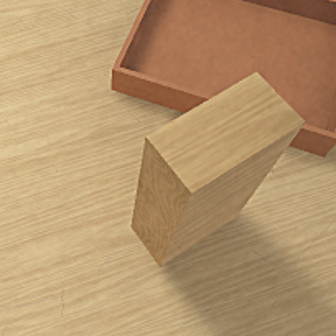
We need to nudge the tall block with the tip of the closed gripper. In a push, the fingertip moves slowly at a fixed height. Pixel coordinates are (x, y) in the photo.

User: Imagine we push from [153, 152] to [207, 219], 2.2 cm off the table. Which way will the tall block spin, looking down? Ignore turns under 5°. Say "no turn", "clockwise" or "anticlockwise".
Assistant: clockwise
